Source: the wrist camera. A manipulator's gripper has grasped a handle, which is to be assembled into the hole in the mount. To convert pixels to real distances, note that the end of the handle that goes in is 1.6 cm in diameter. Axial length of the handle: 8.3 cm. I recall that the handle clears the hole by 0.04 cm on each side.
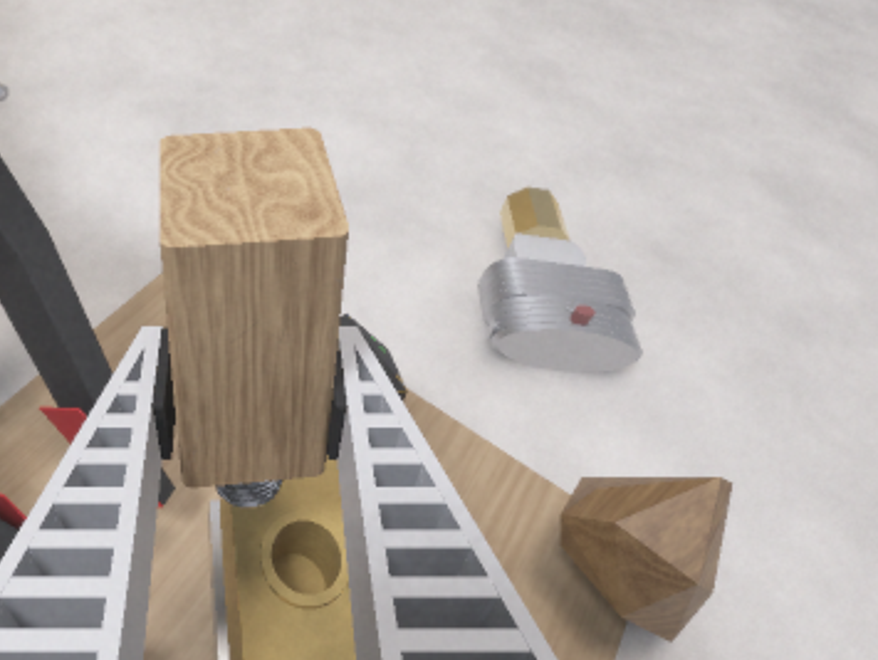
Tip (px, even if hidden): [248, 475]
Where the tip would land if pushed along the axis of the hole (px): [240, 517]
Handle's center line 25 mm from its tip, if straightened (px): [259, 418]
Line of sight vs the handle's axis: 27.6 degrees
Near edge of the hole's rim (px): [297, 592]
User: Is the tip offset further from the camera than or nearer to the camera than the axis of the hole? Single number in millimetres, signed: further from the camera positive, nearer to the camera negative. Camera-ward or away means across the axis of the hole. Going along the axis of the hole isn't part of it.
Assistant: +3.4
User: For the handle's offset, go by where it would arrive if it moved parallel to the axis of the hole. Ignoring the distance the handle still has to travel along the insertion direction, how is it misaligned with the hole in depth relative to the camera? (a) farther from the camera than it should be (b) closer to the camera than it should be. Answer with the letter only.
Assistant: a
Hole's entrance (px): [306, 556]
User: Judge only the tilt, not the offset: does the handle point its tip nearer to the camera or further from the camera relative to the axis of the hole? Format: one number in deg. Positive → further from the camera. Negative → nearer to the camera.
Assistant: -1.3
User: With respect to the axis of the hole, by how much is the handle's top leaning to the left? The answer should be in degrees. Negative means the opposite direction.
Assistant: +5.6
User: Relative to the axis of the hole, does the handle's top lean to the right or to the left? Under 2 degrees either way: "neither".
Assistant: Left
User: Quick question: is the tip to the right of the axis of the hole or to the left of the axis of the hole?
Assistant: Left
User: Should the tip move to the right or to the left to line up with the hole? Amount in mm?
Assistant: 17.7 mm right
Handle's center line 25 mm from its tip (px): [248, 412]
